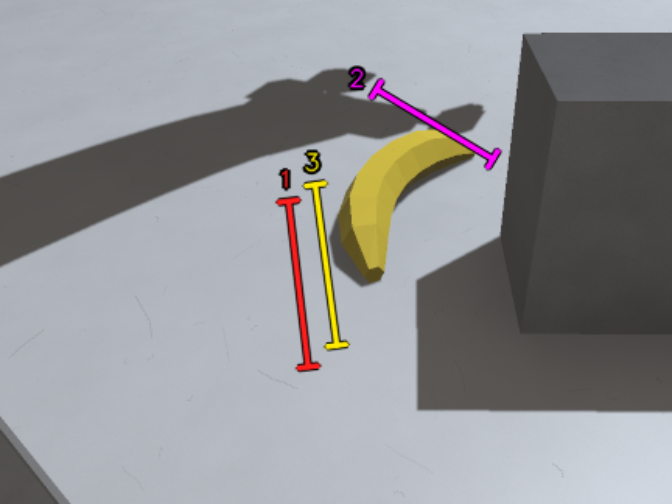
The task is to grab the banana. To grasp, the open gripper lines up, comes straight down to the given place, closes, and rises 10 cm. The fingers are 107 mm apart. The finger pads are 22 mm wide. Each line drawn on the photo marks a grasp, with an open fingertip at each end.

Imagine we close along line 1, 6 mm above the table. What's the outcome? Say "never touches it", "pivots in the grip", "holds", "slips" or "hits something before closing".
never touches it
